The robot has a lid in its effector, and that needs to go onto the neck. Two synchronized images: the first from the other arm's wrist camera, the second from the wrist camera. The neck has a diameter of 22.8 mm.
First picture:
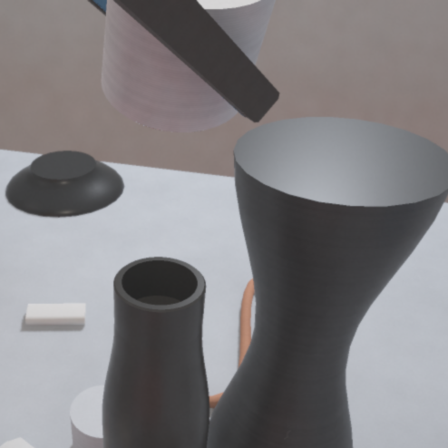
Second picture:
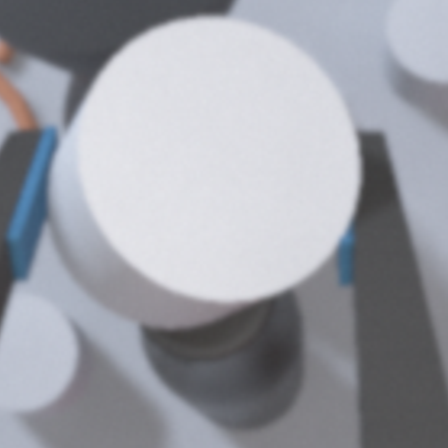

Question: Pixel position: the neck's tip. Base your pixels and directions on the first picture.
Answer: [159, 281]
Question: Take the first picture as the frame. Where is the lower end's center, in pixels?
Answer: [172, 85]
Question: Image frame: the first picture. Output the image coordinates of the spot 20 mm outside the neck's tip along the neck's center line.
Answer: [161, 210]
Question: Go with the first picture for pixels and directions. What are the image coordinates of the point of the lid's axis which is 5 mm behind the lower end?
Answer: [176, 63]
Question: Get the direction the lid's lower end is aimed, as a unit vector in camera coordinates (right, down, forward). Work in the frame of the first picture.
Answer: [-0.04, 0.59, 0.81]
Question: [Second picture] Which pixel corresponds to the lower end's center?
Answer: [167, 206]
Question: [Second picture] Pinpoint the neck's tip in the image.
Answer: [201, 288]
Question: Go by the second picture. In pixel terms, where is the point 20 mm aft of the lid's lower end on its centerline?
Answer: [211, 166]
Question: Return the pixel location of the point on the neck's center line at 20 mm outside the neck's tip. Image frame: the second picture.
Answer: [189, 264]
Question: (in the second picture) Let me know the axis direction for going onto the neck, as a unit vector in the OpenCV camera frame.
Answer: [0.00, 0.32, 0.95]
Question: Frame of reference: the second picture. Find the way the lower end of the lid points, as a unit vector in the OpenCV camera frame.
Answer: [-0.33, 0.28, 0.90]
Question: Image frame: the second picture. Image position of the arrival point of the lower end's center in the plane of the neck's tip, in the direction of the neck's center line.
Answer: [201, 278]
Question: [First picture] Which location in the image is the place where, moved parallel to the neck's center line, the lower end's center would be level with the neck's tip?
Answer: [165, 280]
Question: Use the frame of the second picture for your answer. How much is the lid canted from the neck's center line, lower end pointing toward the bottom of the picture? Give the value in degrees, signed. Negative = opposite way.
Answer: -1
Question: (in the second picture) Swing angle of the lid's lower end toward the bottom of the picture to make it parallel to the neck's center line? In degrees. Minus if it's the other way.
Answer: 1
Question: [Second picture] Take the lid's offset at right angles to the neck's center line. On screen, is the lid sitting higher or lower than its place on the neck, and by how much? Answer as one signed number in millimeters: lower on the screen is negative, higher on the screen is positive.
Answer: +1.6 mm
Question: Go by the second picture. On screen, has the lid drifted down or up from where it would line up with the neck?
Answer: Up
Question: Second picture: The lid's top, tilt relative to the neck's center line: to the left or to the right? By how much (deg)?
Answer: Right, 19 degrees
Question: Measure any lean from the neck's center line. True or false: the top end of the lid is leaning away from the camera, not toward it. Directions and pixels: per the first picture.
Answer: False
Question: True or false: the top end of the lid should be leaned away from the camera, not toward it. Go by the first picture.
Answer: True
